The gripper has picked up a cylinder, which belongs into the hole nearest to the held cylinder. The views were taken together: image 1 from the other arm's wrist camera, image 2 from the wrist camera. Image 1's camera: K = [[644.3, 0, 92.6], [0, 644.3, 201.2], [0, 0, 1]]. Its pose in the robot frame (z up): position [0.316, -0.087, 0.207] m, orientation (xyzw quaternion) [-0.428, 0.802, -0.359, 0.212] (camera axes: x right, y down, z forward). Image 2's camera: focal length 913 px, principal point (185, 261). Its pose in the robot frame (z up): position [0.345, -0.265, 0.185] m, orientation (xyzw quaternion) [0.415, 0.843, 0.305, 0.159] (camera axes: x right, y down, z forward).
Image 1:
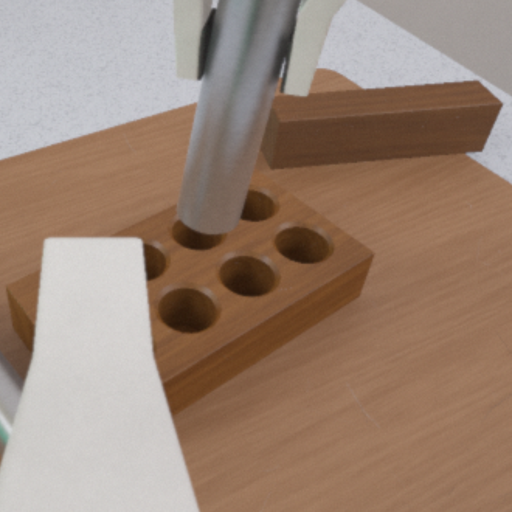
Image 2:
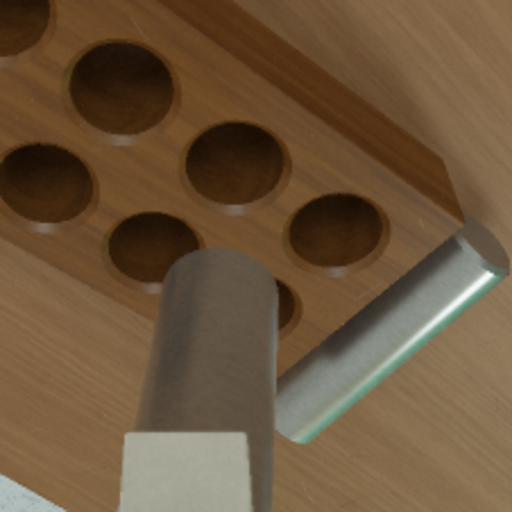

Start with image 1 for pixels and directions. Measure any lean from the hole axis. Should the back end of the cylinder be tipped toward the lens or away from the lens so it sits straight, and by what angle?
Toward the lens, 4°

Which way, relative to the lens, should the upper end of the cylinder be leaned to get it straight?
Toward the lens

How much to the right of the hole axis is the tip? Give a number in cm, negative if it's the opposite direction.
+0.34

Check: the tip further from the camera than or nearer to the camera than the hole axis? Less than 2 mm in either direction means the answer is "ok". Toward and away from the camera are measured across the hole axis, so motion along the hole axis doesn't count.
further

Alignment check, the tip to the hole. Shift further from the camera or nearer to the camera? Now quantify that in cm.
0.32 cm nearer

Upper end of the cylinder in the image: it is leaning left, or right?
right

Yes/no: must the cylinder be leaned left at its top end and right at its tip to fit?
yes
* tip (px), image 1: (206, 216)
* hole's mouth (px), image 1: (187, 306)
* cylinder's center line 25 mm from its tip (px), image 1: (222, 151)
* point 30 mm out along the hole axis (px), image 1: (193, 247)
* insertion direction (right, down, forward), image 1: [0.03, 0.76, 0.65]
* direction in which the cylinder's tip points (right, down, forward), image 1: [-0.08, 0.79, 0.61]
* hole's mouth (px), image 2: (234, 169)
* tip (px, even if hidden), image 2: (220, 290)
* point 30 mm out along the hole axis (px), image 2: (239, 261)
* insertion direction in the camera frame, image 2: [0.01, -0.64, 0.76]
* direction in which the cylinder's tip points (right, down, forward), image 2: [0.10, -0.57, 0.81]
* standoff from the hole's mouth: 4.13 cm
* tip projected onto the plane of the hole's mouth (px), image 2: (217, 157)
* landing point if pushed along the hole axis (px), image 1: (197, 301)

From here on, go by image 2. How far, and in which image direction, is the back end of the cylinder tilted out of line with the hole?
5° to the left
